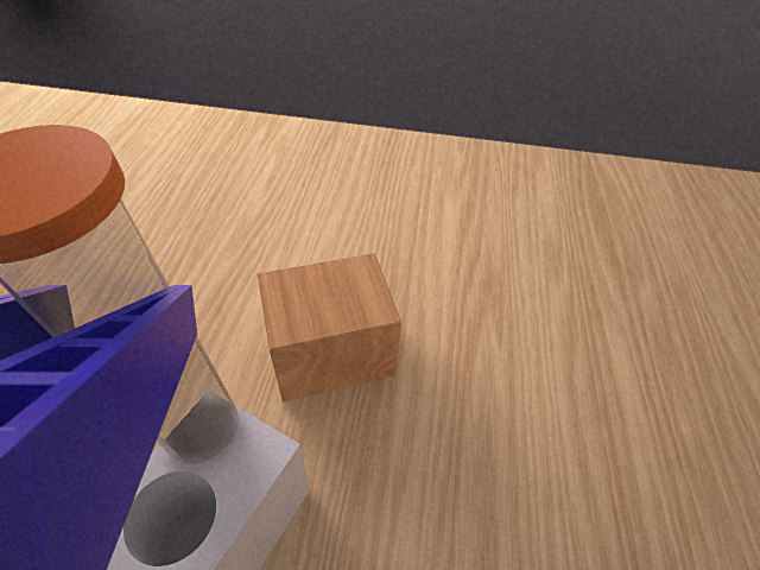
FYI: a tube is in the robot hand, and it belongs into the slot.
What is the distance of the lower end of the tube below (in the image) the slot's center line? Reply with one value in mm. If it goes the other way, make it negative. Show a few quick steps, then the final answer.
Leading end at (201, 426), slot at (170, 515)
Gap along the axis ≈ 0.7 mm
Pushed straight in, it lands at (202, 427)
Its miss has a component of 90.9 px toward the top of the picture
Scale that way ≈ 3.3 px/mm
Offset = 90.9 / 3.3 = 27.5 mm
Final answer: -27.5
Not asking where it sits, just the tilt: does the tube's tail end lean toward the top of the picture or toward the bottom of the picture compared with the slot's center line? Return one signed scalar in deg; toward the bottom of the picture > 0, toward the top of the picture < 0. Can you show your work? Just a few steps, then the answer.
Leading end at (201, 426)
50 mm back along its center line: (143, 348)
If it were straight, that would be at (153, 345)
The difference has a component of 3.3 px toward the bottom of the picture
At about 3.56 px/mm, that's 3.3 / 3.56 = 0.9 mm
Its tail end leans asin(0.9 / 50) = 1° that way, so its leading end points toward the top of the picture
Final answer: 1
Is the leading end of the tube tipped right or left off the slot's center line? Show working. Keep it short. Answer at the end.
Leading end at (201, 426)
50 mm back along its center line: (143, 348)
If it were straight, that would be at (153, 345)
The difference has a component of 8.6 px left
At about 3.99 px/mm, that's 8.6 / 3.99 = 2.2 mm
Its tail end leans asin(2.2 / 50) = 3° that way, so its leading end points right
Final answer: right
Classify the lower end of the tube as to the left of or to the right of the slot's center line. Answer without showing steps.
right
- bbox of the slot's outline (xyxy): [123, 471, 216, 566]
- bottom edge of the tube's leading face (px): (193, 460)
